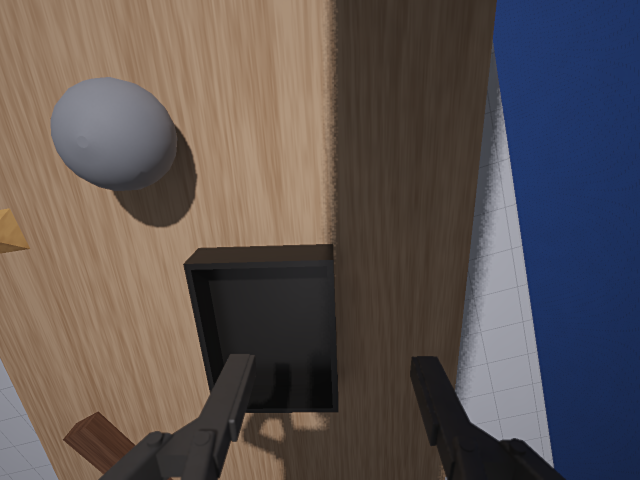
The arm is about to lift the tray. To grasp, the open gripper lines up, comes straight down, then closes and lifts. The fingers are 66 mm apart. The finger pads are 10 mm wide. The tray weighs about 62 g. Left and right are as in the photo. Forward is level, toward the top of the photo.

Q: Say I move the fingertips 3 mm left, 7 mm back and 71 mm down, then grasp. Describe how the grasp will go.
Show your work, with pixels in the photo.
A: Open fingertips: [275, 294] and [380, 294]
Their height above the table: 21 mm
Way in: clear.
The fingers overlap it by 4 mm from their tips.
Width at the pads: 4 mm
Once gripped, the pads press on it head-on.
Weight: about 62 g
Center of mass: [271, 328], 55 mm horizontally from the middle of where it's gripped
The pads can hold that.
Answer: It's held firmly, and lifts cleanly.

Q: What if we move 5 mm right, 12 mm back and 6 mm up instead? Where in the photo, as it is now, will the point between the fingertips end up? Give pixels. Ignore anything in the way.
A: [343, 398]

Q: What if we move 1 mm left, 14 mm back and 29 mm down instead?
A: [331, 346]

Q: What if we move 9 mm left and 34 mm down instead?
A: [315, 318]

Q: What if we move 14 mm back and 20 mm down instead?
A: [331, 358]

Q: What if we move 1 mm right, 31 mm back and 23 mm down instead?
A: [334, 380]

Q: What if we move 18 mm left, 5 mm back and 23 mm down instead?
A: [296, 339]

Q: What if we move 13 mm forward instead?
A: [333, 338]
